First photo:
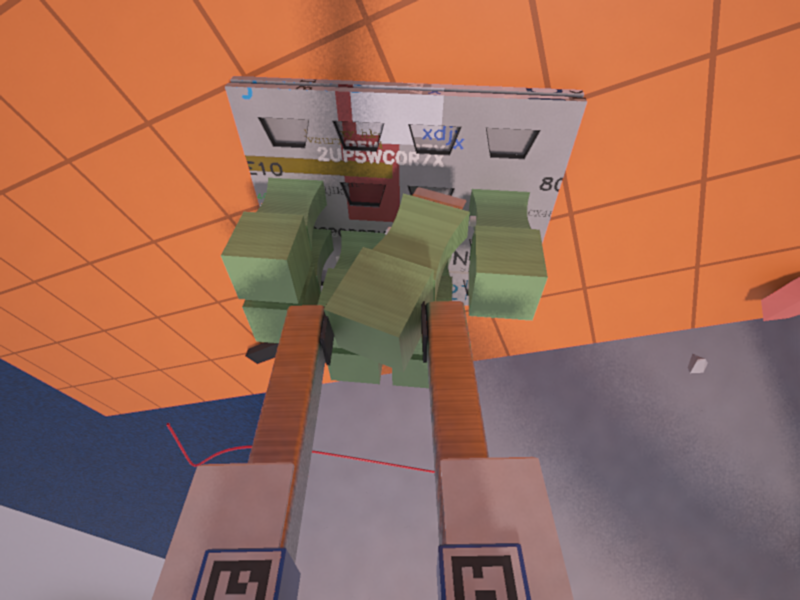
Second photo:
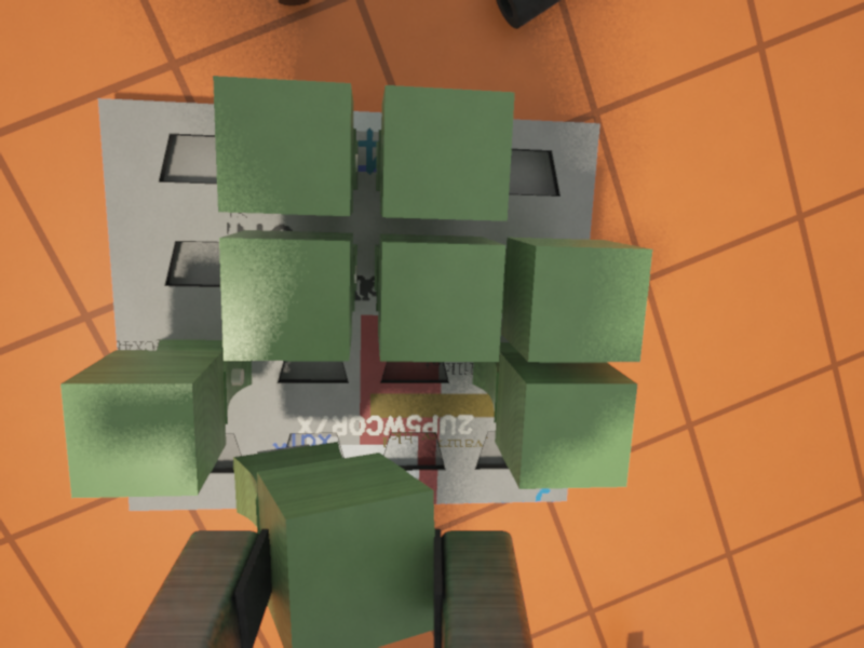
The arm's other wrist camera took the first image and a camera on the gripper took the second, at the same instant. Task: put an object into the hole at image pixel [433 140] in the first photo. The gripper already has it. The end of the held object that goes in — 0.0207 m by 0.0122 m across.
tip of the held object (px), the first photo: (442, 204)
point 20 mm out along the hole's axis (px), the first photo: (431, 165)
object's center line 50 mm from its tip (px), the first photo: (389, 299)
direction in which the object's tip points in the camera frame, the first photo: [0.42, -0.78, 0.47]
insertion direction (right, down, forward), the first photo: [0.10, -0.75, 0.65]
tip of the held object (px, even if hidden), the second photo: (283, 468)
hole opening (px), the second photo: (313, 452)
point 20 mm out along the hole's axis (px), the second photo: (307, 480)
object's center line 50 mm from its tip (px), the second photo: (335, 536)
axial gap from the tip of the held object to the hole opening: 32.1 mm
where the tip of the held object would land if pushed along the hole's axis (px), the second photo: (297, 424)
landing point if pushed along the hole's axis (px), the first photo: (444, 161)

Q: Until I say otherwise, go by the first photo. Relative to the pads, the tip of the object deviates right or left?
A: right

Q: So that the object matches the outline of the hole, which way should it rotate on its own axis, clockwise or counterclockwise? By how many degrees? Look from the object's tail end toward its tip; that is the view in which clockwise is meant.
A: clockwise, 1°

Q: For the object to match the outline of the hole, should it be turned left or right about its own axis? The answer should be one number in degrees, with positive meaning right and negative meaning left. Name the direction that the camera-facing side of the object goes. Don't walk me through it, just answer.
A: 1

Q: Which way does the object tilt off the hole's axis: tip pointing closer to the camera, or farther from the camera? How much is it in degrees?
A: closer, 9°

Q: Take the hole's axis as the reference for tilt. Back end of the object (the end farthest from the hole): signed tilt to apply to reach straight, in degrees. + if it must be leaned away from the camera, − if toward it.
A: -9°

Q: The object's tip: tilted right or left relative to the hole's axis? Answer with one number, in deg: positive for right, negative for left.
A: 19

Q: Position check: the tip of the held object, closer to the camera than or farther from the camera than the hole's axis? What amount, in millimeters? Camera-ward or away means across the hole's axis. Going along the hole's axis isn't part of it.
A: farther, 9.8 mm

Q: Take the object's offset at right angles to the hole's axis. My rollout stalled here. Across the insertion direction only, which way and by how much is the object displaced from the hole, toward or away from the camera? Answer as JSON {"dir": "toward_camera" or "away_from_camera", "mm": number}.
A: {"dir": "away_from_camera", "mm": 9.8}

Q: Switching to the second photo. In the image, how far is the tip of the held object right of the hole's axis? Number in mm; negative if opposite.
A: -7.5

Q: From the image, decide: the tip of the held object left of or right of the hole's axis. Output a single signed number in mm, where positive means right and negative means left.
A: -7.5
